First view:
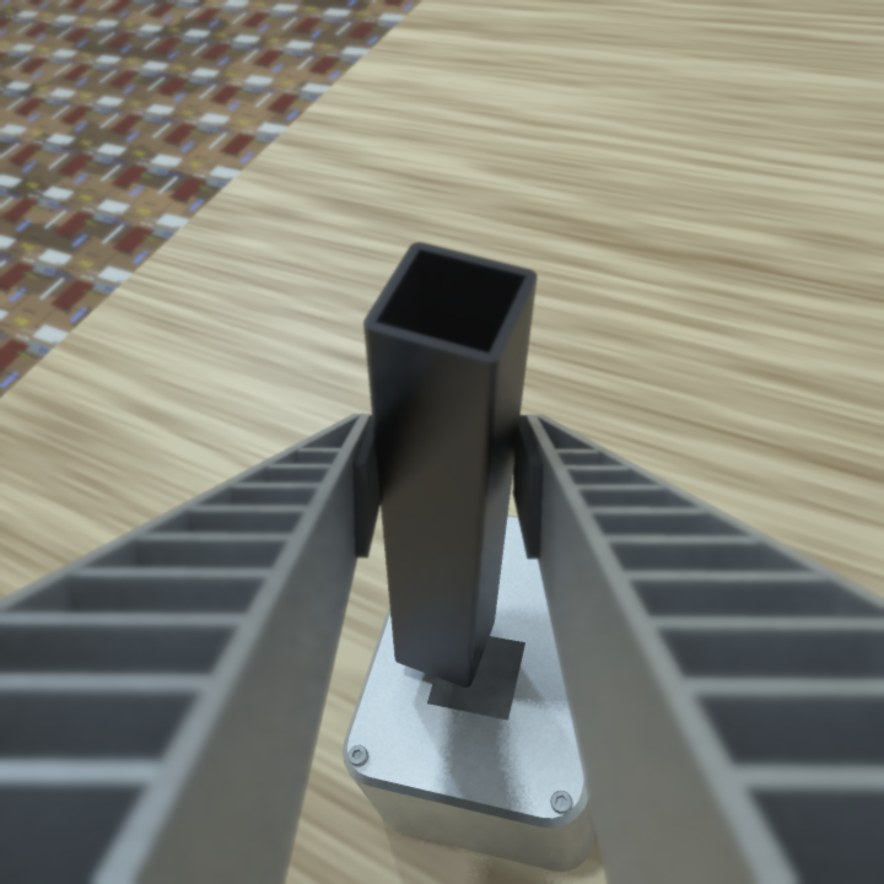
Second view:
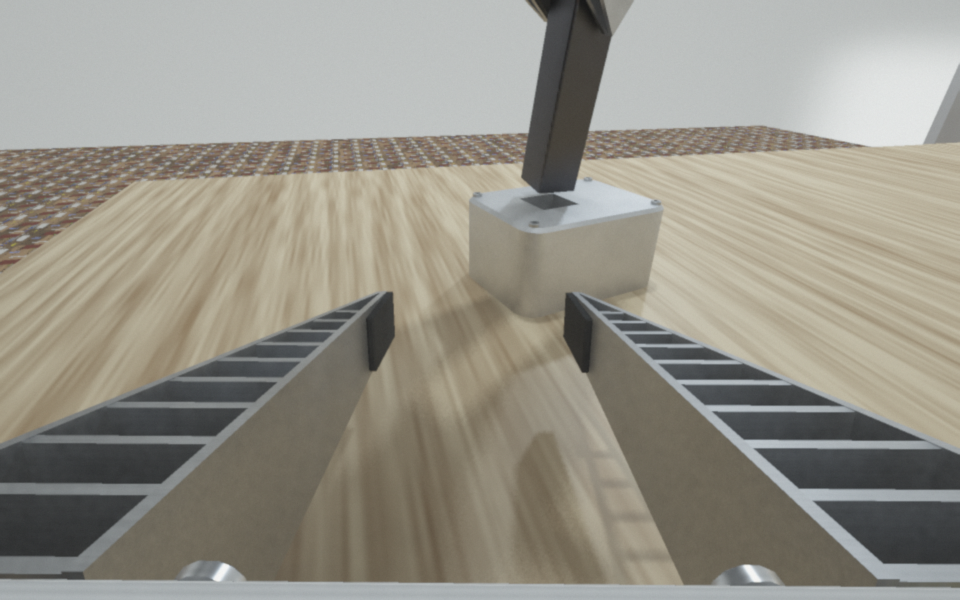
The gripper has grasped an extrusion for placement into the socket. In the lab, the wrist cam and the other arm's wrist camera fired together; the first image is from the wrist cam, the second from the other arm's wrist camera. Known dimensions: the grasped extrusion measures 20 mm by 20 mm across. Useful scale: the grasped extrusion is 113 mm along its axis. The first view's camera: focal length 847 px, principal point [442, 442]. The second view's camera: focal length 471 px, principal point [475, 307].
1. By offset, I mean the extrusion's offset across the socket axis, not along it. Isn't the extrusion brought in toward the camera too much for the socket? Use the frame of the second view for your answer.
No

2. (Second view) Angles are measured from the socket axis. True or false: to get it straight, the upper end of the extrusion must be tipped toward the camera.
False

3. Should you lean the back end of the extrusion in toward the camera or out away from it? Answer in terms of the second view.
away

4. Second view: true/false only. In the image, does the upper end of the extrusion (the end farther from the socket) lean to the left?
false

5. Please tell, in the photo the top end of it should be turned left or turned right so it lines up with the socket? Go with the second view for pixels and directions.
left

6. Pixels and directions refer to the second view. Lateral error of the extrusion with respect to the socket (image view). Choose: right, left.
Left

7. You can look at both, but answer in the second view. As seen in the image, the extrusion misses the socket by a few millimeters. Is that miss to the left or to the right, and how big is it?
To the left, 1.4 mm

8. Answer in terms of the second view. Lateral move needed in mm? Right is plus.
1.4 mm

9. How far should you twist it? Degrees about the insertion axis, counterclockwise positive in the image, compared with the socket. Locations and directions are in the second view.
+6

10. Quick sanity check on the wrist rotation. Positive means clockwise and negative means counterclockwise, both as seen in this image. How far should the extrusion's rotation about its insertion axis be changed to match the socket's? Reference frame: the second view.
-6°

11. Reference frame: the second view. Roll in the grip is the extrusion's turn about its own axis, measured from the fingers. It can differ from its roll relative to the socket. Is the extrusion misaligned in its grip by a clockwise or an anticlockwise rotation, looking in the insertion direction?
Clockwise
